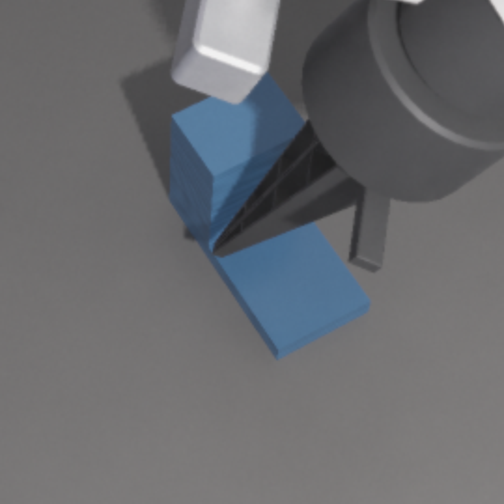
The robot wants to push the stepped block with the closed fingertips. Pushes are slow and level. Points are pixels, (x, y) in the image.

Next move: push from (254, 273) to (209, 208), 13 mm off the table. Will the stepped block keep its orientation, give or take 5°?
No
